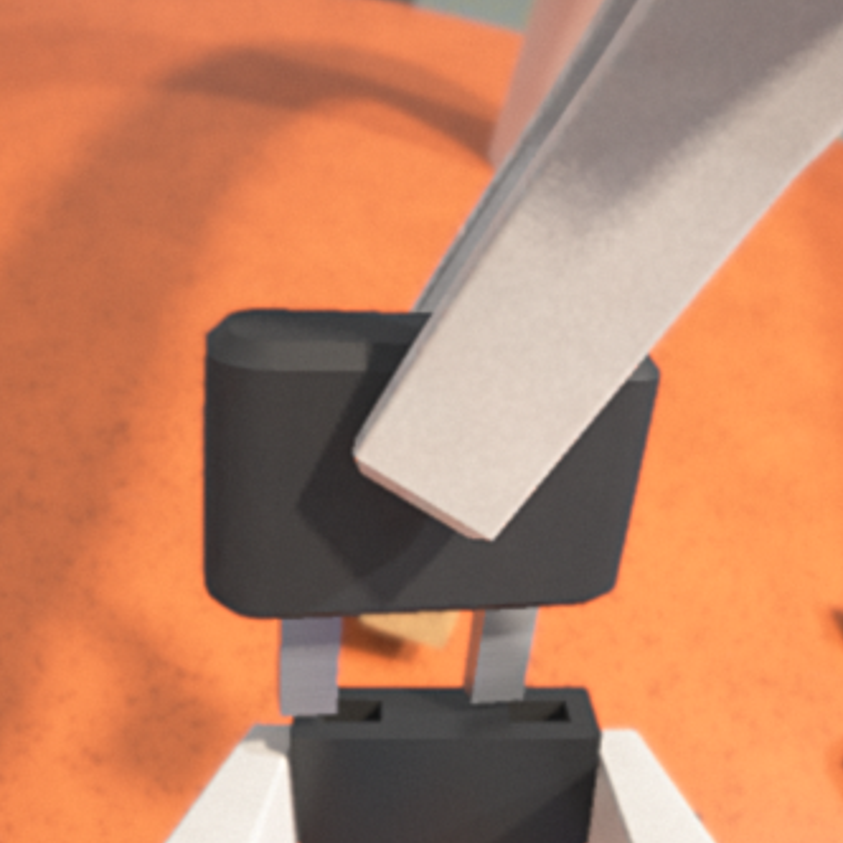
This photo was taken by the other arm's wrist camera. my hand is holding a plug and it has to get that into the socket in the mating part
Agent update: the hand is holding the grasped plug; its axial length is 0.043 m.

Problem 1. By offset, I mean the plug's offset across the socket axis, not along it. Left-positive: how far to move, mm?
-5.2 mm
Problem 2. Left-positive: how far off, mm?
5.2 mm
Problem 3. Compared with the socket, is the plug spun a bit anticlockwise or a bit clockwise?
anticlockwise
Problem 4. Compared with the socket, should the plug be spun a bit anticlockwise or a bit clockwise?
clockwise
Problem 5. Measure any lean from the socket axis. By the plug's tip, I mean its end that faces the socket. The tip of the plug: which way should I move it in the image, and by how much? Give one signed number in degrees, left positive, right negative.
-4.7°
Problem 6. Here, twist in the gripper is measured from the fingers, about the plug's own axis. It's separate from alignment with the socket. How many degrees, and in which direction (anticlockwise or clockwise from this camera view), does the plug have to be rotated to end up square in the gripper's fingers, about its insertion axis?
13.7°, clockwise
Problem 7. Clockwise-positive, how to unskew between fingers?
+13.7°
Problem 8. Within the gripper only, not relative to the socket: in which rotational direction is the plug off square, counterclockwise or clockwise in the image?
Counterclockwise
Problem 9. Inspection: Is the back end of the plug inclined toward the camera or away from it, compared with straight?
The back end is inclined 3.9° toward the camera.
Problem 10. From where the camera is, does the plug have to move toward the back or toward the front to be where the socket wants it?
back
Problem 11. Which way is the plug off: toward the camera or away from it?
Toward the camera, 1.5 mm.
